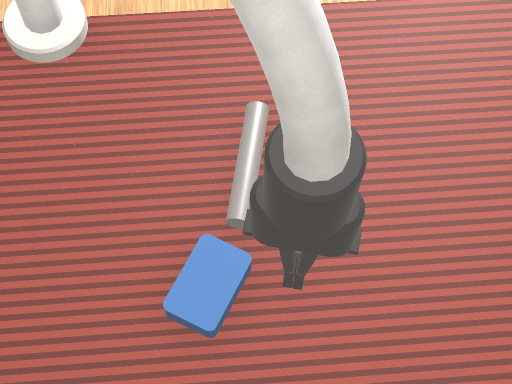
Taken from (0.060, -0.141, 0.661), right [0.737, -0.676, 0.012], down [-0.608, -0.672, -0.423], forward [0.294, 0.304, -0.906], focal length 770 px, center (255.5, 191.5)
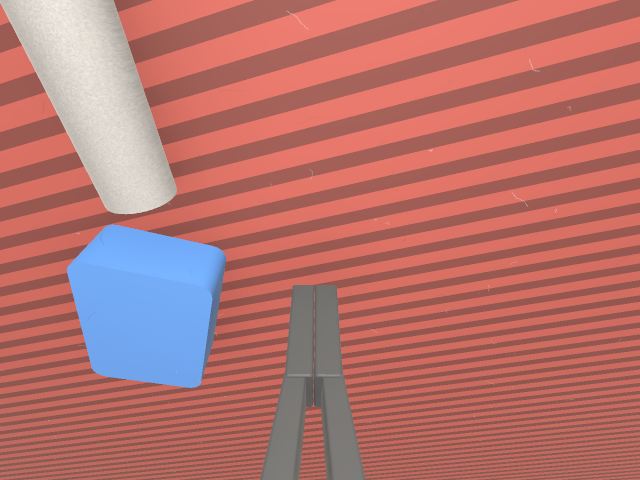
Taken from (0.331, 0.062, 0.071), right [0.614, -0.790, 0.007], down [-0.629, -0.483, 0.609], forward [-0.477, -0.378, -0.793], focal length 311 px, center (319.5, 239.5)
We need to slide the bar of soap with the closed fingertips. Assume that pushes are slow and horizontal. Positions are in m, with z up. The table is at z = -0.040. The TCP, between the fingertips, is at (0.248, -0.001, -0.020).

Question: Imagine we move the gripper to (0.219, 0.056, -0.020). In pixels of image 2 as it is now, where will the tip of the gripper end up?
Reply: (161, 283)

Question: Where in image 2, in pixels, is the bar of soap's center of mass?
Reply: (156, 316)

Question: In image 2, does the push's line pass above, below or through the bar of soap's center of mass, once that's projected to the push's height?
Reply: Above it

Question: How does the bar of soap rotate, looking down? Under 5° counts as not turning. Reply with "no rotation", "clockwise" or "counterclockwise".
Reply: counterclockwise

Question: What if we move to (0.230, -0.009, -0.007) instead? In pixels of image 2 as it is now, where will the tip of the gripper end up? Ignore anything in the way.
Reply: (303, 355)

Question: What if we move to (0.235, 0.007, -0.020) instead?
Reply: (283, 311)

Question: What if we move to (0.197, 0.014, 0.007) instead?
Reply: (214, 399)

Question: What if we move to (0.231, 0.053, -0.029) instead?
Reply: (186, 255)
